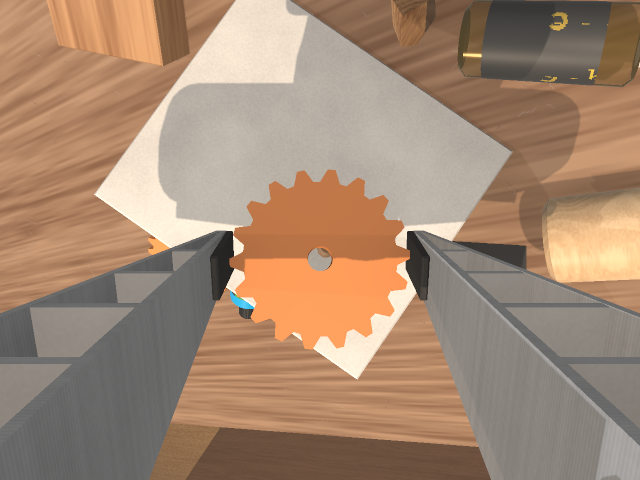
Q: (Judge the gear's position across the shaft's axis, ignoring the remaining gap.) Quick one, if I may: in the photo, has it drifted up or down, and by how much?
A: Down, 4.2 mm
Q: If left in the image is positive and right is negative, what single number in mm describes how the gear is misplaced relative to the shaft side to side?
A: +2.4 mm
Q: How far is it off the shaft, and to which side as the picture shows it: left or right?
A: 2.4 mm to the left
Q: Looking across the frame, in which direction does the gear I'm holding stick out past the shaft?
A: To the left.
